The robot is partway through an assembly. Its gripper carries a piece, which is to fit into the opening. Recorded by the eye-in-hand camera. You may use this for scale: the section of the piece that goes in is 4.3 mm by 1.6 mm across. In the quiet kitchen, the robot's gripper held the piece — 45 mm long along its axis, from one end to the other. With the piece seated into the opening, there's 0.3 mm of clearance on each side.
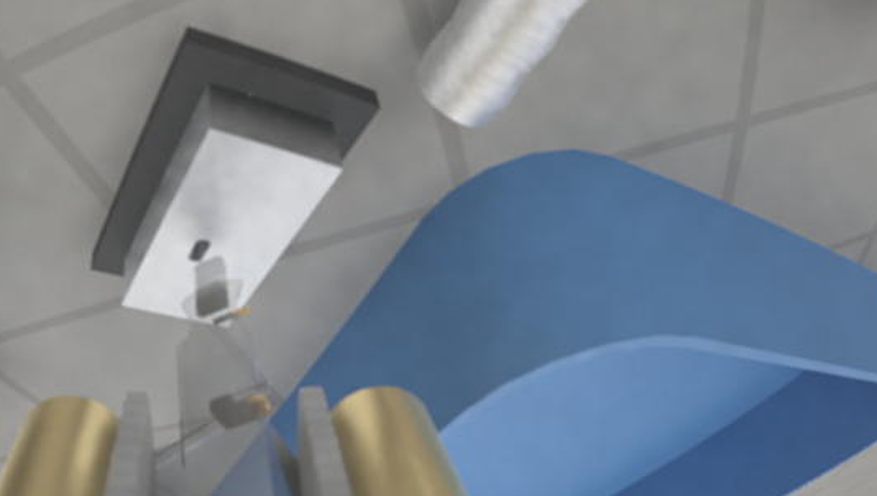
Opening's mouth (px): (199, 250)
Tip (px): (209, 263)
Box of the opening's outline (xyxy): [187, 239, 210, 262]
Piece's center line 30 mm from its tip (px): (222, 443)
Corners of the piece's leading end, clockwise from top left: (192, 265), (221, 253), (226, 261), (197, 273)
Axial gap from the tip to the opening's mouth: 2.6 mm
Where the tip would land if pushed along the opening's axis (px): (209, 249)
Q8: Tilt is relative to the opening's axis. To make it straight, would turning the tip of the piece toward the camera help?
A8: Yes
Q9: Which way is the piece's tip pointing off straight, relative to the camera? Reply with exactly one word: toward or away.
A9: away
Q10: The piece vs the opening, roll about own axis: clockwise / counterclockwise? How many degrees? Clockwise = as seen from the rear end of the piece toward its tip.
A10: Clockwise, 42.8°
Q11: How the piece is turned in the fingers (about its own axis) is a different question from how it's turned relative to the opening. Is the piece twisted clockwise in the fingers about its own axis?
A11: No
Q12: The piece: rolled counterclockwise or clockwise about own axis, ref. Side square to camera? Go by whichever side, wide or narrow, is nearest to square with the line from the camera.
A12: Counterclockwise
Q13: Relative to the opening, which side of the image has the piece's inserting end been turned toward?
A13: Left
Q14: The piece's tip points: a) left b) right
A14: a
